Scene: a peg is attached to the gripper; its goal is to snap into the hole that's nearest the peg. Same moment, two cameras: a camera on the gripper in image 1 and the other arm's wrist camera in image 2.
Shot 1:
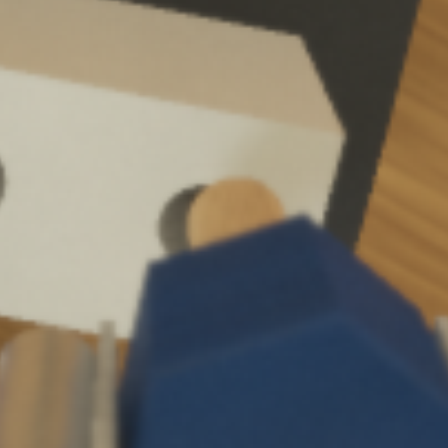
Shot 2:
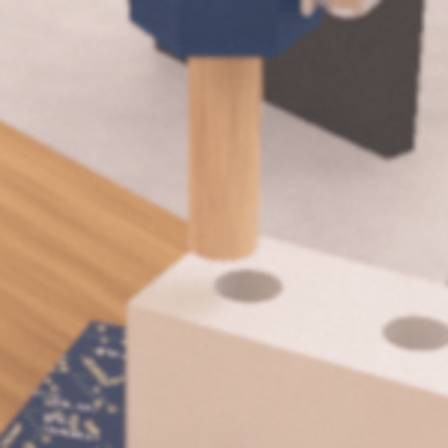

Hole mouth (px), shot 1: x=205, y=228
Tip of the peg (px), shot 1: x=236, y=222
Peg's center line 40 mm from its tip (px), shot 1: x=277, y=402
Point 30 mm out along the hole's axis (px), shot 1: x=221, y=358
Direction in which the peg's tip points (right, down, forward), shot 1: [-0.02, -0.15, 0.99]
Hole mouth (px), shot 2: x=248, y=285
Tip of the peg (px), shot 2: x=223, y=244
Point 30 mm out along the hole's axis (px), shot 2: x=254, y=82
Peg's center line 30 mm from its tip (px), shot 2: x=224, y=38
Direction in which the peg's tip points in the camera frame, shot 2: [-0.05, 0.86, 0.51]
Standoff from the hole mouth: 7.6 mm
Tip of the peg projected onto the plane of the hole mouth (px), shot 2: x=221, y=294
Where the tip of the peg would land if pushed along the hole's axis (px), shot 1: x=231, y=195
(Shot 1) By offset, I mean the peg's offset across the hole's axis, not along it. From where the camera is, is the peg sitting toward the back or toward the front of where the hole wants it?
front
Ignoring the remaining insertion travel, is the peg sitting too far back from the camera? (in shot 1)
No.
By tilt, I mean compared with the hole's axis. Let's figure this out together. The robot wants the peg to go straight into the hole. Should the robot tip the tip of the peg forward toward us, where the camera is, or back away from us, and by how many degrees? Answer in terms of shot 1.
Forward toward us, 2 degrees.
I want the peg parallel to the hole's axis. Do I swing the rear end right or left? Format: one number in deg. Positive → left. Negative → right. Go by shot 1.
1
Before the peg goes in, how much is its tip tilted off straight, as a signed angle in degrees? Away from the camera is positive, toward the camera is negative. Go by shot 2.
+2°
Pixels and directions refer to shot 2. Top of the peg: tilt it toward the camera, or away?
Away
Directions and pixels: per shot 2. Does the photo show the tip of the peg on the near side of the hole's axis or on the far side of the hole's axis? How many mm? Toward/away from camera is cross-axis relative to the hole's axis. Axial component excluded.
Near side, 2.7 mm
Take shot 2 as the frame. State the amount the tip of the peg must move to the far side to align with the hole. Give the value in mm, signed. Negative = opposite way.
2.7
